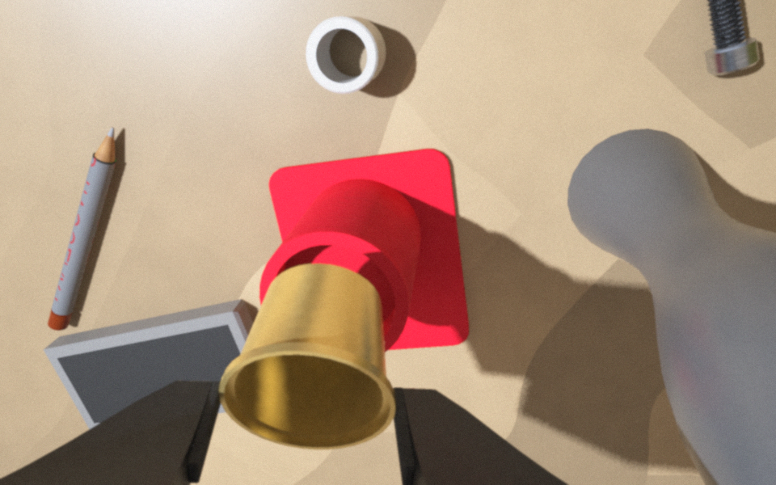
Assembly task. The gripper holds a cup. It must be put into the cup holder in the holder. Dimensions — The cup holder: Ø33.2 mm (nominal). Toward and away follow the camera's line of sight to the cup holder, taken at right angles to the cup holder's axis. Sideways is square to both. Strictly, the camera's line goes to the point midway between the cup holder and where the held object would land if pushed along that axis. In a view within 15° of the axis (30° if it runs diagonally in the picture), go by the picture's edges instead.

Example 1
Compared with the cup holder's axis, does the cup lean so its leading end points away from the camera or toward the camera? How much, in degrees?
Toward, 16 deg
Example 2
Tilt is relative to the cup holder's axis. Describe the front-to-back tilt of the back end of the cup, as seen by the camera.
Leaning away from the camera
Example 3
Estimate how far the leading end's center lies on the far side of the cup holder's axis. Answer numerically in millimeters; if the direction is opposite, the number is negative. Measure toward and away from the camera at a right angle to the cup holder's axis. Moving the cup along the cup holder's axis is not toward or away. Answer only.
-7.5
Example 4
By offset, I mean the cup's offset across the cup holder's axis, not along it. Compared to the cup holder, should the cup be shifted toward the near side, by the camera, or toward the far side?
Toward the far side, 7.5 mm.
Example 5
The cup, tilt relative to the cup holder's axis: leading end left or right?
Left
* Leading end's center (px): (324, 305)
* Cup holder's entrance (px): (333, 302)
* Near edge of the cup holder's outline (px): (356, 251)
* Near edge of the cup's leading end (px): (344, 268)
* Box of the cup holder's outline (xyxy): [272, 244, 395, 355]
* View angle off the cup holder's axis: 31 deg
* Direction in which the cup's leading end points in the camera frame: [0.04, -0.66, 0.75]
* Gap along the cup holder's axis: 15.0 mm
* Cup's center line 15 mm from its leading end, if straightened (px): (308, 339)
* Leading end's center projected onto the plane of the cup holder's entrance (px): (337, 277)
